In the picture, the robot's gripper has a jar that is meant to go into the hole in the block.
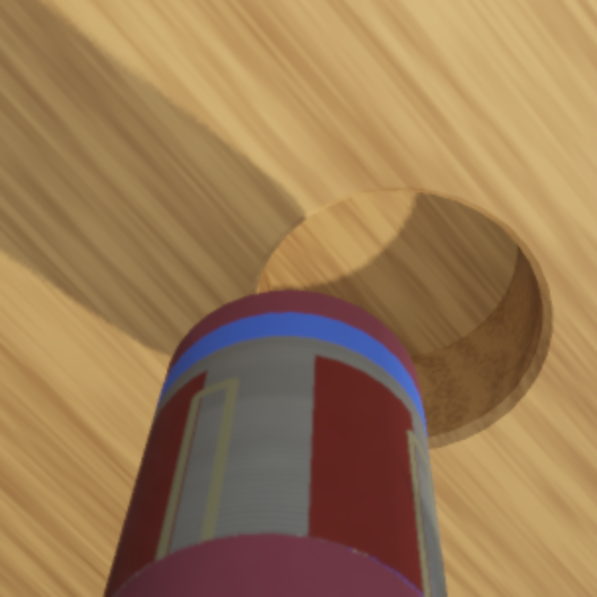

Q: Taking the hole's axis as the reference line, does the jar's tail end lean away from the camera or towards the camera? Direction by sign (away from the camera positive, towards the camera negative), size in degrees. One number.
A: 0
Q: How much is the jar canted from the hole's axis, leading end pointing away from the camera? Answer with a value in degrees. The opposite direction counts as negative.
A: 0
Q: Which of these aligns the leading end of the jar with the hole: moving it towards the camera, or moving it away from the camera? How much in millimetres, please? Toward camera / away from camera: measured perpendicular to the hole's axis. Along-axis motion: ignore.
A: towards, 0.5 mm
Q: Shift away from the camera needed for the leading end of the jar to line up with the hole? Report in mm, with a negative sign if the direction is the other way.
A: -0.5
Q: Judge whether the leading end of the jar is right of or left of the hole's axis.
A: left
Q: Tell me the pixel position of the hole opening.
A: [397, 326]
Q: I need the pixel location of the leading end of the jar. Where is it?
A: [292, 389]
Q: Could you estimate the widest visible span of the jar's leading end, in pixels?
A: 216 px
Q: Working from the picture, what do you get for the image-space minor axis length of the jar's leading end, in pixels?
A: 181 px
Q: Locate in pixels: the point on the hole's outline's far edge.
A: [396, 446]
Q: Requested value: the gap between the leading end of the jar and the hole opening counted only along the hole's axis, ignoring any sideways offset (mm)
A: 10.5 mm
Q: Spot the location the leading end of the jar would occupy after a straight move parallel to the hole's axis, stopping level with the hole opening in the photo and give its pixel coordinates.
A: [297, 330]
